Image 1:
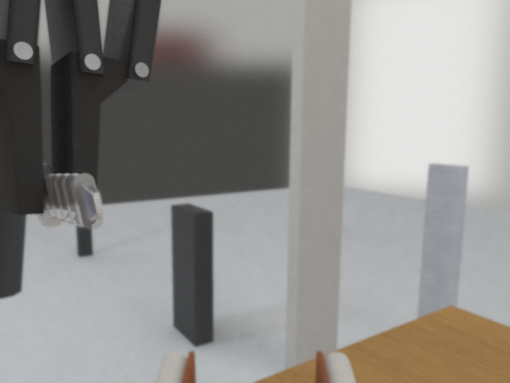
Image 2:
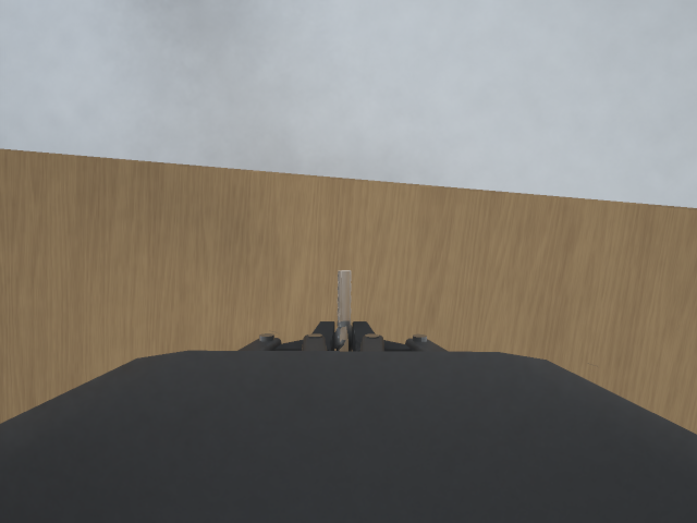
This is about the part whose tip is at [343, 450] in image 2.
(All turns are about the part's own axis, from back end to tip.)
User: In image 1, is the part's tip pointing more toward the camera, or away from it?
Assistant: toward

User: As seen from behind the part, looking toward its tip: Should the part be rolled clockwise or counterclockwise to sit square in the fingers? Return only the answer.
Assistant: counterclockwise

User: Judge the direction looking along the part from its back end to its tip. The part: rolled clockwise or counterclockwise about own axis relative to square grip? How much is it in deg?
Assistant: 11° clockwise

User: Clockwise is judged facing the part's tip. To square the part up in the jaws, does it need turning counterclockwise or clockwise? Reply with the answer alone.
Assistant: clockwise
